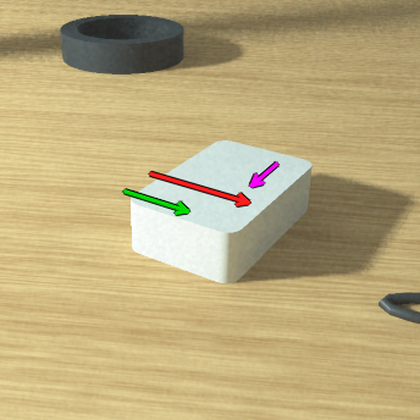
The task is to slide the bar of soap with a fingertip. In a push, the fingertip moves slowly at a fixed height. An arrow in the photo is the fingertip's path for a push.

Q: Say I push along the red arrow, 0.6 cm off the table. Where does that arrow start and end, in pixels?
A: From (151, 173) to (248, 202)

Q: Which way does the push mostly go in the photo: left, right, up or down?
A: right

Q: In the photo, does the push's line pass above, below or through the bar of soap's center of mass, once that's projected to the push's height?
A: Above it

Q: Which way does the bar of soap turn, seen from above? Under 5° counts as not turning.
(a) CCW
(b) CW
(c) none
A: b
